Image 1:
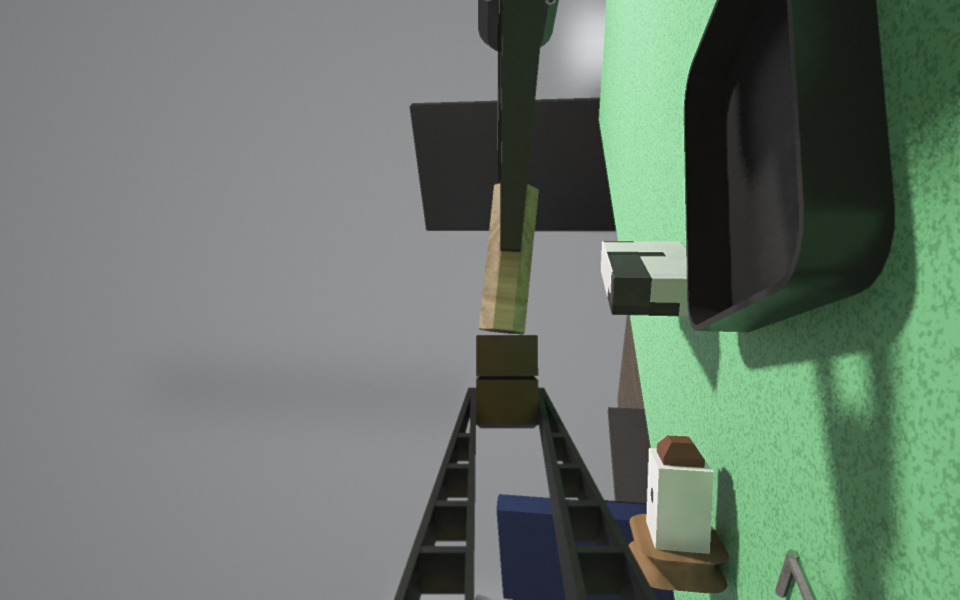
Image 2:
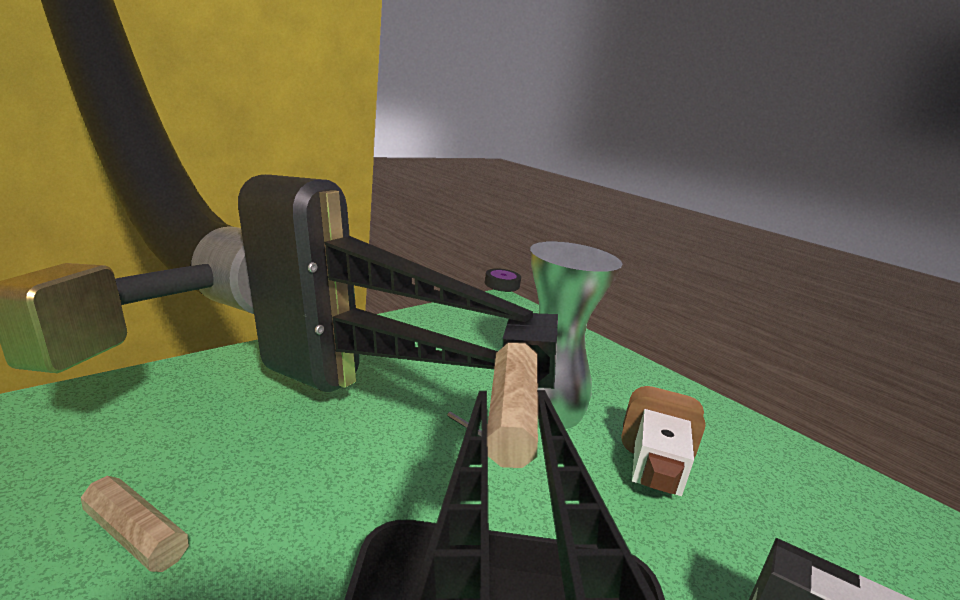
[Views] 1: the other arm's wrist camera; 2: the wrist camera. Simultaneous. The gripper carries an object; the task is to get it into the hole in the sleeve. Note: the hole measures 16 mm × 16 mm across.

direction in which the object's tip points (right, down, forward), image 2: [0.09, -0.42, 0.90]

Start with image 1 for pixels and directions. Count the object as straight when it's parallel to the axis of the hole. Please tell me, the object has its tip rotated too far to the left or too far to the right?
Too far to the left.

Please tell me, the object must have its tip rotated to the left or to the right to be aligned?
To the right.
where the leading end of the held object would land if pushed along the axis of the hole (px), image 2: [516, 359]
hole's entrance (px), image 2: [528, 363]
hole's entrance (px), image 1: [505, 334]
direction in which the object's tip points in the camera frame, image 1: [-0.11, 0.99, -0.13]
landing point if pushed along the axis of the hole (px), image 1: [501, 334]
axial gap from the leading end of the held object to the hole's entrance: 0.0012 m

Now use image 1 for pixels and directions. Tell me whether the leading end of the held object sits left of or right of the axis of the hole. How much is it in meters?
left, 0.0014 m

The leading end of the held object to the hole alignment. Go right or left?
right
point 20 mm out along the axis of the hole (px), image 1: [505, 277]
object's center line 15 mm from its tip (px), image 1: [505, 287]
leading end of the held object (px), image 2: [516, 360]
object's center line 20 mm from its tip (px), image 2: [514, 390]

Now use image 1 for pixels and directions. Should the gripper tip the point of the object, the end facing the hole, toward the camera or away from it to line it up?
Away from it

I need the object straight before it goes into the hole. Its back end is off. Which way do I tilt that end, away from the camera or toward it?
Toward the camera.
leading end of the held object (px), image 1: [501, 331]

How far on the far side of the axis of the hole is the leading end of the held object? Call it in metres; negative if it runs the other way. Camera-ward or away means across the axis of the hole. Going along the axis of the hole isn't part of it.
-0.0046

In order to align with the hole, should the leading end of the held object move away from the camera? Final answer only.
yes

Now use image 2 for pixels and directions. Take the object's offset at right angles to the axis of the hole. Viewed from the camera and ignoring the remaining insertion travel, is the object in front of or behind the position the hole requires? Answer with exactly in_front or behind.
in_front

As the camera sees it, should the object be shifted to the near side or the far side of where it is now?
the far side
